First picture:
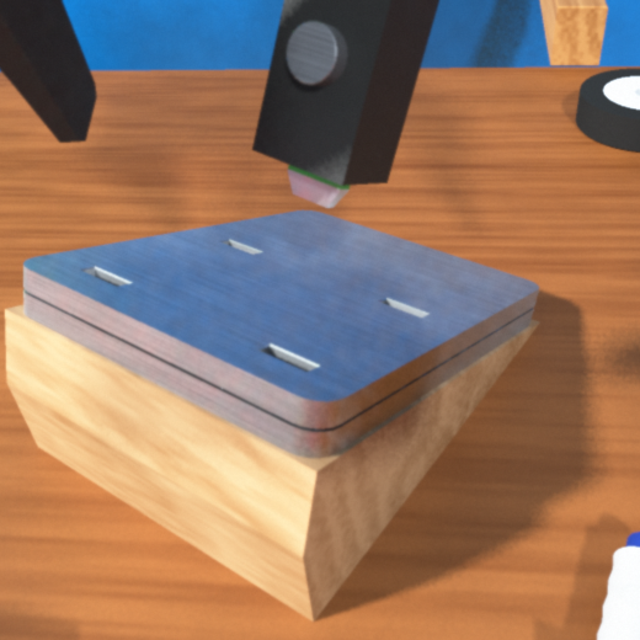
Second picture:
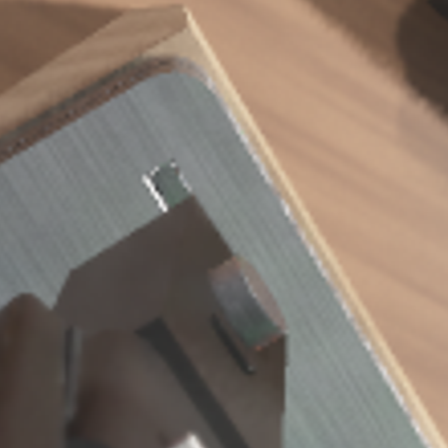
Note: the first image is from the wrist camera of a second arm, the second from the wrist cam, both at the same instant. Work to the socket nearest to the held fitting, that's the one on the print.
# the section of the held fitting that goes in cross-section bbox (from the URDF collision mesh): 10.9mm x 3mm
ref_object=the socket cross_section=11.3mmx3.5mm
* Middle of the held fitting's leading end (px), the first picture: (312, 200)
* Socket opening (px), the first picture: (287, 357)
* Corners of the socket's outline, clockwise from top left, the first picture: (258, 349), (270, 344), (317, 365), (306, 370)
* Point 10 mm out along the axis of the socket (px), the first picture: (294, 307)
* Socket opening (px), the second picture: (182, 208)
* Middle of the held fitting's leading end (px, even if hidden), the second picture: (182, 288)
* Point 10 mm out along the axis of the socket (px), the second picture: (185, 230)
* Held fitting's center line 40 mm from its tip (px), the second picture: (153, 408)
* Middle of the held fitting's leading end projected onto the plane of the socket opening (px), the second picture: (173, 216)
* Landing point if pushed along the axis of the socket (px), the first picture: (291, 354)

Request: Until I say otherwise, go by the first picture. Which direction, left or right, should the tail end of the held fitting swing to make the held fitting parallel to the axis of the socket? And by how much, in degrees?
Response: Left, 6 degrees

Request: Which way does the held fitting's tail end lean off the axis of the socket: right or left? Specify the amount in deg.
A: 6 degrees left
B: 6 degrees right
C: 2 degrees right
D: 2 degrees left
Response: B

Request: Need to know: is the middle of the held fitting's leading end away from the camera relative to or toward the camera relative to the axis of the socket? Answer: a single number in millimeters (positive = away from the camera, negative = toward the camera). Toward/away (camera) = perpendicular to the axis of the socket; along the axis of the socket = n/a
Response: +1.4

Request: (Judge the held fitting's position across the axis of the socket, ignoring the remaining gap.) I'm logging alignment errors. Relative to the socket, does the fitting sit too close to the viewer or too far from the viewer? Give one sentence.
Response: It sits too far from the viewer.

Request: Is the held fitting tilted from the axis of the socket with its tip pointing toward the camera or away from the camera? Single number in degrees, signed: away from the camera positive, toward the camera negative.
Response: -1

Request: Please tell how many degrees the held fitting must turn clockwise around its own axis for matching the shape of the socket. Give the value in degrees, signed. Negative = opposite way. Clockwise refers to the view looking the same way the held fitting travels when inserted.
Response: +3

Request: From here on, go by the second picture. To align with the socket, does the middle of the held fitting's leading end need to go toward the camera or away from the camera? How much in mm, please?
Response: Toward, 0.8 mm

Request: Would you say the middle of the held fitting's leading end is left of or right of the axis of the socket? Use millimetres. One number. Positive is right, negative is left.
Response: -1.2

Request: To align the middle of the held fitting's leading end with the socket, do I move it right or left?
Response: Right

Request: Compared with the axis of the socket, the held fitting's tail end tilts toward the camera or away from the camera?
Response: Toward

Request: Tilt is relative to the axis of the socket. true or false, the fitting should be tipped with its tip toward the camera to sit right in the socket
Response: true
